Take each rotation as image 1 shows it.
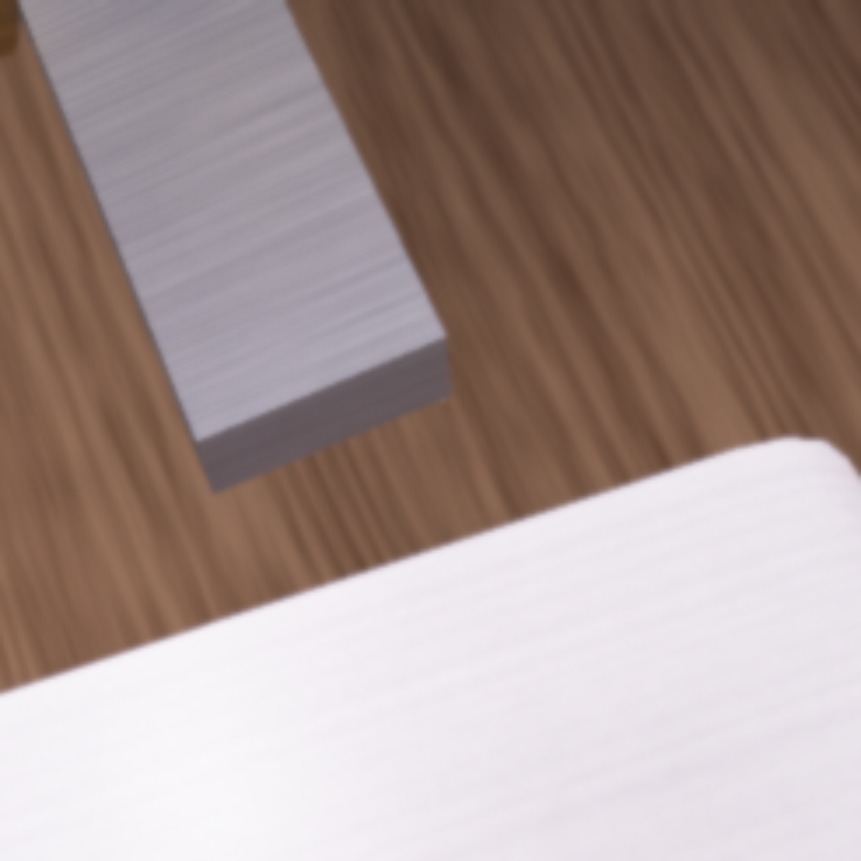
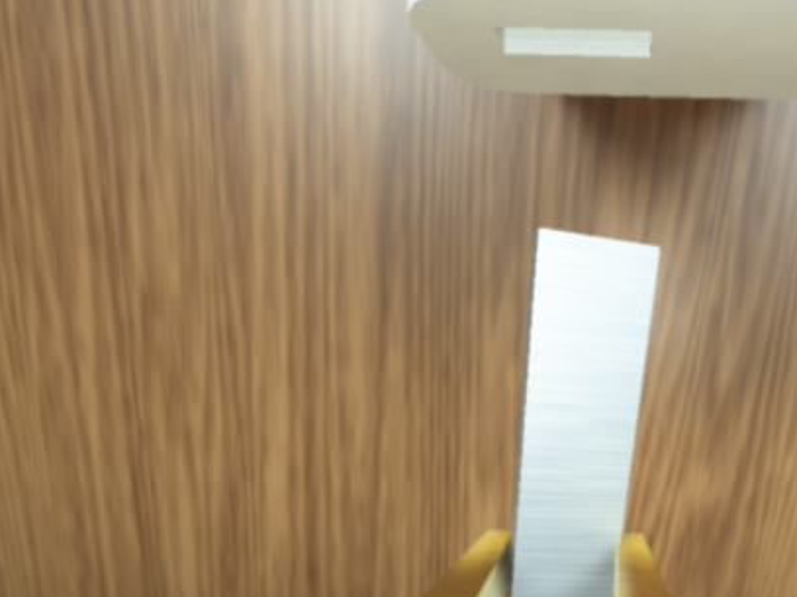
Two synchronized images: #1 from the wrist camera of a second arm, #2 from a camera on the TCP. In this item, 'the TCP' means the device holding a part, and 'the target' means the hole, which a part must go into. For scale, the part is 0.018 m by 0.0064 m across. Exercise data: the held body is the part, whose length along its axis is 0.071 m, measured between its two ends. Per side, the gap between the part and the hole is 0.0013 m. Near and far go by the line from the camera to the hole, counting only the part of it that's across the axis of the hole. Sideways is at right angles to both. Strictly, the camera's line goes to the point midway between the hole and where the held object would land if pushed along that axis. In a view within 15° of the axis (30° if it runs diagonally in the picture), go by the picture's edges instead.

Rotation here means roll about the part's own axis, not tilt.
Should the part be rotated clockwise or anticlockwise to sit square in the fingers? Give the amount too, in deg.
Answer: 16° clockwise
